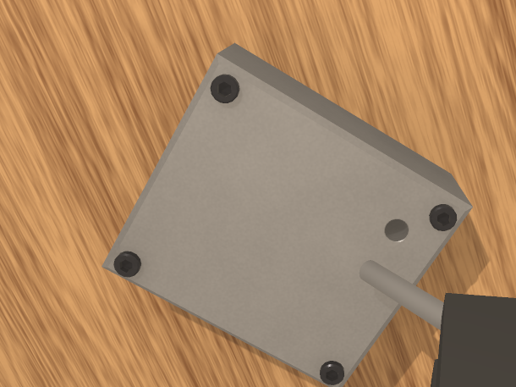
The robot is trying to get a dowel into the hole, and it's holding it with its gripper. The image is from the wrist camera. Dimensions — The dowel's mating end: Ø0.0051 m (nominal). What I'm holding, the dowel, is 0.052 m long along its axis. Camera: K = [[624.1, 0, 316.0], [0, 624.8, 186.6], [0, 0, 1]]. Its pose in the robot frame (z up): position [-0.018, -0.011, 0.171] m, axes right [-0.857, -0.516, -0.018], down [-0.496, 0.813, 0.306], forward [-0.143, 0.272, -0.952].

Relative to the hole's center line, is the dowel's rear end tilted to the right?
Yes
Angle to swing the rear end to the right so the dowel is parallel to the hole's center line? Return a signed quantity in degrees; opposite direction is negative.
-32
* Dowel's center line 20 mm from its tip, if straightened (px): x=372, y=312
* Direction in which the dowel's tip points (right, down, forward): [-0.53, -0.26, 0.81]
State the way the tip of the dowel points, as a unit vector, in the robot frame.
[0.46, 0.28, -0.84]
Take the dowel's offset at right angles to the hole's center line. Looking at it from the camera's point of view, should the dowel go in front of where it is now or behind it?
front
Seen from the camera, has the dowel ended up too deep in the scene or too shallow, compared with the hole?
Too deep
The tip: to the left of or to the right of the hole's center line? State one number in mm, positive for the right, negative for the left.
-8.8
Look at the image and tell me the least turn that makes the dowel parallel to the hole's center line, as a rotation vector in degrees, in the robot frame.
[-17, 28, 0]
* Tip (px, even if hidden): x=366, y=269
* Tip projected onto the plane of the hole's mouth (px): x=364, y=254
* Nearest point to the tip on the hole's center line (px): x=400, y=244
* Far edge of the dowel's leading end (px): x=367, y=276
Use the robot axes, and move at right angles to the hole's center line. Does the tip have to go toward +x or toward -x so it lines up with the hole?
-x
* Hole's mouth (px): x=396, y=230
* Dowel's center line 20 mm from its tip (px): x=424, y=305
